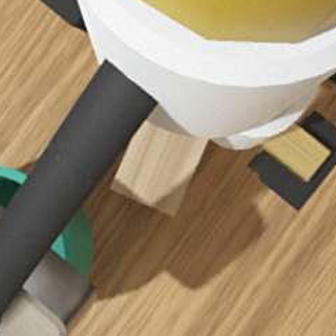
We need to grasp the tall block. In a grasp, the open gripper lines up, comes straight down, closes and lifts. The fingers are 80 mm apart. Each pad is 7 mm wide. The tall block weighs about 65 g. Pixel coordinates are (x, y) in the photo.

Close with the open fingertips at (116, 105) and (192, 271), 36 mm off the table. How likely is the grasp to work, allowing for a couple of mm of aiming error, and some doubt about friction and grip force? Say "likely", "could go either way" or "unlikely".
could go either way
